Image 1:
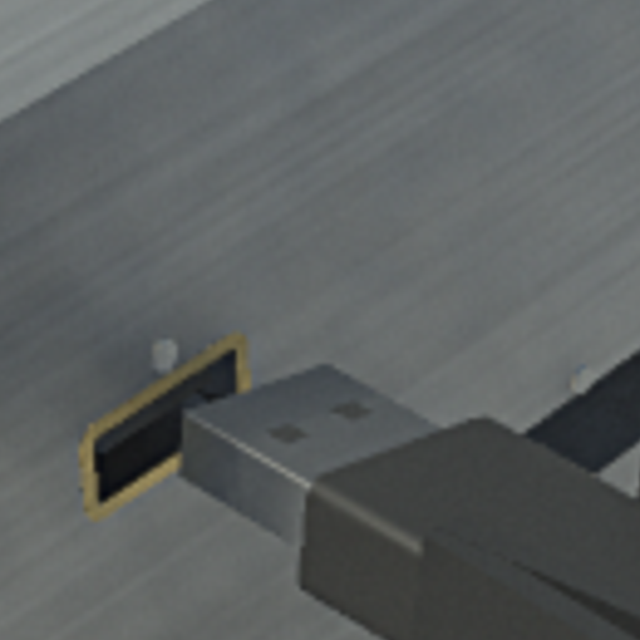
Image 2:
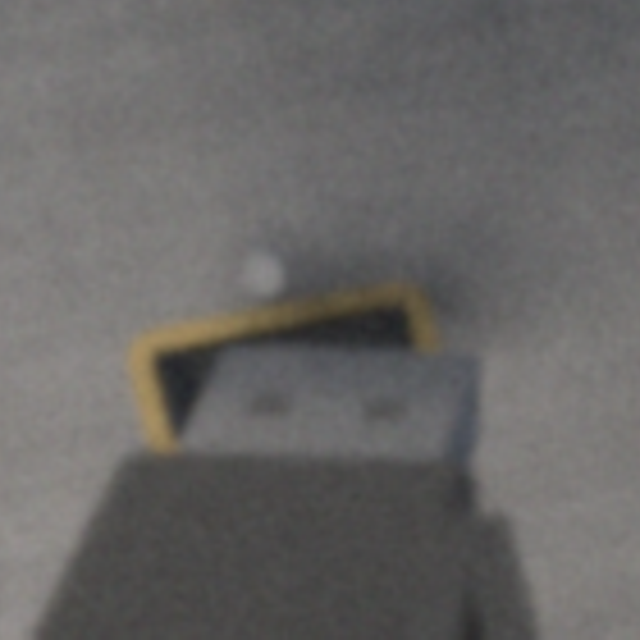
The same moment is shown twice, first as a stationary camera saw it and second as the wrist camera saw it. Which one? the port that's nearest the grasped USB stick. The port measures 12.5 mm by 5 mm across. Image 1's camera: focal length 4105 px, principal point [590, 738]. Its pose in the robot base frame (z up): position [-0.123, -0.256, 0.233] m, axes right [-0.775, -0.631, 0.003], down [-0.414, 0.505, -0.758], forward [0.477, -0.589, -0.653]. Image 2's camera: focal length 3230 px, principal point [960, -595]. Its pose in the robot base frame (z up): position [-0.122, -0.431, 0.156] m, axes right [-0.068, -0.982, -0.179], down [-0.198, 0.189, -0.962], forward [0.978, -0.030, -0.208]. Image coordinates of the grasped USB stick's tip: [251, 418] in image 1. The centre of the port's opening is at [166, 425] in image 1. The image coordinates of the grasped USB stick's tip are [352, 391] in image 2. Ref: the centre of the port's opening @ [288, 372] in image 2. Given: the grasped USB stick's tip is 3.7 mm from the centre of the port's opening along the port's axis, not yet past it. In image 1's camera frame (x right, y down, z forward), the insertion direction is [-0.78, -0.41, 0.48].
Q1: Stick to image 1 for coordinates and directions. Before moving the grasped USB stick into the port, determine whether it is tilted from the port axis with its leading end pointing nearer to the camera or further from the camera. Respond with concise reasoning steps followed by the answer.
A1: If it were straight, the grasped USB stick would be seen about 55° from end-on
It's seen about 52° from end-on
Its rear end leans 55 - 52 = 3° nearer to the camera, so its leading end points further from the camera
=> further

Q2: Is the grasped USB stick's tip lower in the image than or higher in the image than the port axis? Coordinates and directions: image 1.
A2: higher

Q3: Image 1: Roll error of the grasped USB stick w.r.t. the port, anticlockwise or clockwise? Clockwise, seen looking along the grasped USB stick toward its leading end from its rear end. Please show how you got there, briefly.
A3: Across its leading end, its midline runs from [248, 450] to [255, 384]
Matched to the port, that would run from [253, 448] to [249, 387]
So it's rolled about 12° clockwise
=> clockwise

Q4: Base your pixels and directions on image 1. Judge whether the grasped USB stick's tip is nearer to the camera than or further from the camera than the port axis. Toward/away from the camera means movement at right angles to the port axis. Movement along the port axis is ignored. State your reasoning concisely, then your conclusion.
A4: Image 1: leading end at [251, 418], port at [166, 425]
Image 2: leading end at [352, 391], port at [288, 372]
Let g be the gap along the axis, d the offset away from image 1's camera, and s the offset downward in image 1
s ≈ -2.8 mm
In image 1 it looks 4.3 mm out along the axis: 0.81 g + 0.58 d = 4.3
In image 2 it looks 3.1 mm across the axis (right is positive): 0.94 d - 0.33 s = 3.1
Solving: g = 3.7 mm, d = 2.3 mm
=> further

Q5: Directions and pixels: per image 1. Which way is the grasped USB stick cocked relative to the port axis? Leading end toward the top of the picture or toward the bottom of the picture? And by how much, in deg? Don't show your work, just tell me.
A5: up, 2 deg

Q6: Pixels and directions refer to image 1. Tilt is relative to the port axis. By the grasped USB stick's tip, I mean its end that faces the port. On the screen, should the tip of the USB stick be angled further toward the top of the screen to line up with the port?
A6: No

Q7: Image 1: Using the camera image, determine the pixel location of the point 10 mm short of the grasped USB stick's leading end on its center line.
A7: [367, 485]

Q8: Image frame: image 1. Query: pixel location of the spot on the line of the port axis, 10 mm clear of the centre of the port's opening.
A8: [289, 489]

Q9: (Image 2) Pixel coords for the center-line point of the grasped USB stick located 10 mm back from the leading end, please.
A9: [309, 504]

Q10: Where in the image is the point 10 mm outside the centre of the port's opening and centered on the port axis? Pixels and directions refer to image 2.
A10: [258, 481]

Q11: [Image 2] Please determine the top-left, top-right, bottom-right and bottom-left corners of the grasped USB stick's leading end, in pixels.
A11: [223, 343], [480, 350], [481, 438], [226, 432]

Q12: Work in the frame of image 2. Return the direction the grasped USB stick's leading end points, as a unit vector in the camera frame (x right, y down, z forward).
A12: [0.01, -0.20, 0.98]

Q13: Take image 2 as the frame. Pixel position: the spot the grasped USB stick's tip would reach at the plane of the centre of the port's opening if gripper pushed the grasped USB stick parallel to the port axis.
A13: [361, 353]

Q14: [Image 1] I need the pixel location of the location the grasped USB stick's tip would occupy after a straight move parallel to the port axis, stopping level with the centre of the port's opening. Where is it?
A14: [207, 395]

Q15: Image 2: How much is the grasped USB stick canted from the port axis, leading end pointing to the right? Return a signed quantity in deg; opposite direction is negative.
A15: 4
